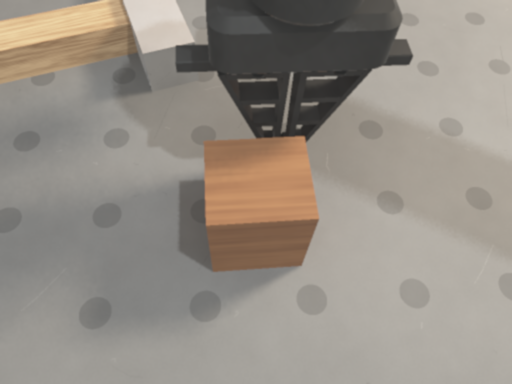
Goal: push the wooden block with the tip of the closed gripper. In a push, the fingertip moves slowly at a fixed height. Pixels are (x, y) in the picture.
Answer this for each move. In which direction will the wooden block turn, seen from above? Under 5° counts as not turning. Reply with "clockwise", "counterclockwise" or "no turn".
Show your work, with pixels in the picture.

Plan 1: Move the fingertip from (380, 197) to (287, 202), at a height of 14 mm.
Center of mass: (256, 207)
Looking along the push, its line passes 9 mm right of the center of mass.
Pushing on the right turns it counterclockwise.
Answer: counterclockwise
